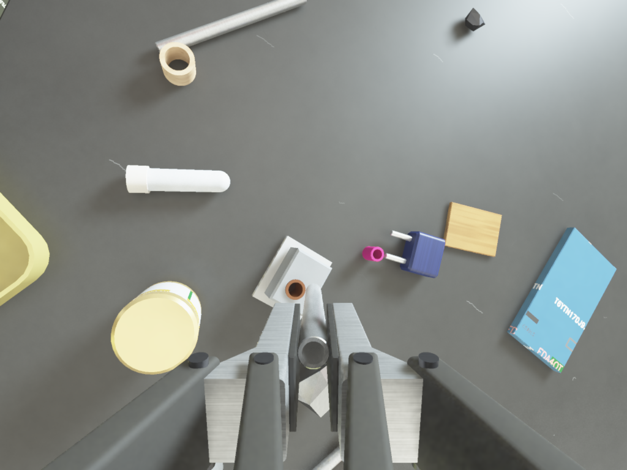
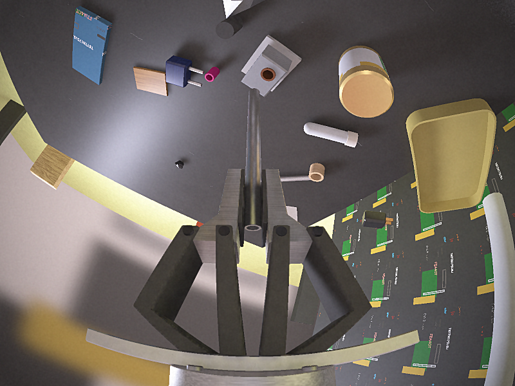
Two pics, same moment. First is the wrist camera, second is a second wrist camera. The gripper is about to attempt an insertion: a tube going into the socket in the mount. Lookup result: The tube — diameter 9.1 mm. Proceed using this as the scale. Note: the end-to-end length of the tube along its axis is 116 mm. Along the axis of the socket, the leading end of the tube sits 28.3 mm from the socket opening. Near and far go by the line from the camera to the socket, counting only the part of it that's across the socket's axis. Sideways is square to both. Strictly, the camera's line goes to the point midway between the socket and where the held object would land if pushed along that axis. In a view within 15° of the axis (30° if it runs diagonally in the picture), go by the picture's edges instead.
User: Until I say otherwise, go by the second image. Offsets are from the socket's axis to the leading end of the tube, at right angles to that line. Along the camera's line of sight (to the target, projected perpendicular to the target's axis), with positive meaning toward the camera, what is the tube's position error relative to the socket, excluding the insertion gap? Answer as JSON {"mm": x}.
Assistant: {"mm": -4.4}
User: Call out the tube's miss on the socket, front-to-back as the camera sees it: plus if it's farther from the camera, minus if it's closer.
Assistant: +4.4 mm
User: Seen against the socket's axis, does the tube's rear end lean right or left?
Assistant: right
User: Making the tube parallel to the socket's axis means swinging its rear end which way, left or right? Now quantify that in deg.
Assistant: 15° left
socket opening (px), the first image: (295, 289)
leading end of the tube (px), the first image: (313, 291)
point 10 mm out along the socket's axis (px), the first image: (299, 291)
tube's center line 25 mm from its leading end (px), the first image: (313, 298)
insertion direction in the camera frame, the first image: [-0.27, 0.00, 0.96]
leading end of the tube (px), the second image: (254, 92)
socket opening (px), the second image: (267, 74)
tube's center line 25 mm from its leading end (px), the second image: (254, 111)
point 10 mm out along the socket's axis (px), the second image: (265, 80)
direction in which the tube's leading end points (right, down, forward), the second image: [0.00, -0.86, 0.50]
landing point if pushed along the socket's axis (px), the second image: (263, 76)
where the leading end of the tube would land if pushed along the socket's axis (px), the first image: (302, 285)
